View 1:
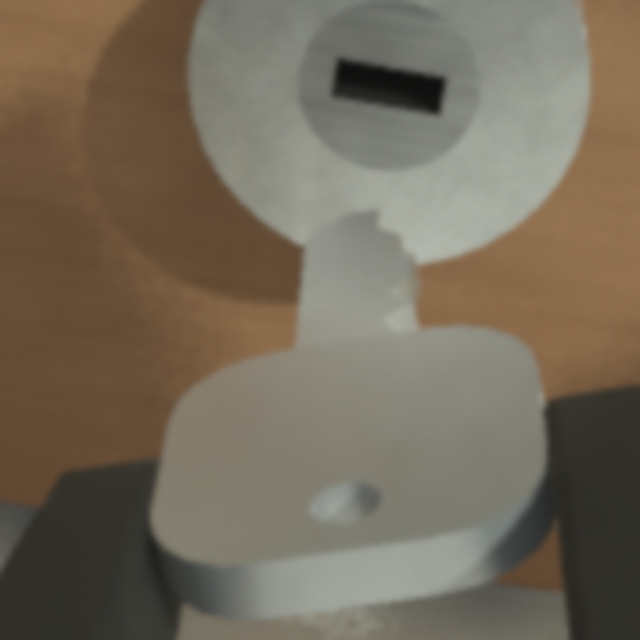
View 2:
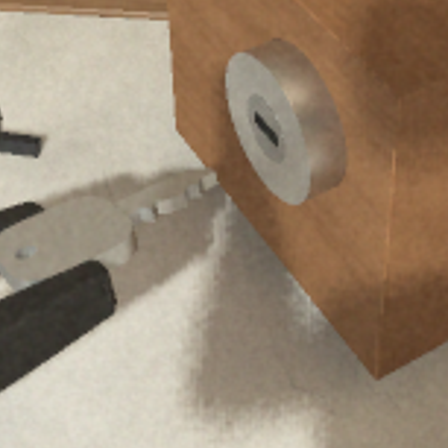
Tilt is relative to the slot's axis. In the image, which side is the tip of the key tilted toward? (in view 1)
Left
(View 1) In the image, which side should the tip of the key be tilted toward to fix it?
Right
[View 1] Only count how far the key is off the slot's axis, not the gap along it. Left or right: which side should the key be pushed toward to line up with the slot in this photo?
right
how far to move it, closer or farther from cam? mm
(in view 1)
closer, 6.4 mm
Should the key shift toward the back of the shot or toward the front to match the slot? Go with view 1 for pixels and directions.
Toward the front
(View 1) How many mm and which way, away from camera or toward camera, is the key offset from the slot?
6.4 mm away from the camera.
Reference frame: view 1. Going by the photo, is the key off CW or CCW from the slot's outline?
It's off 20.3° CCW.
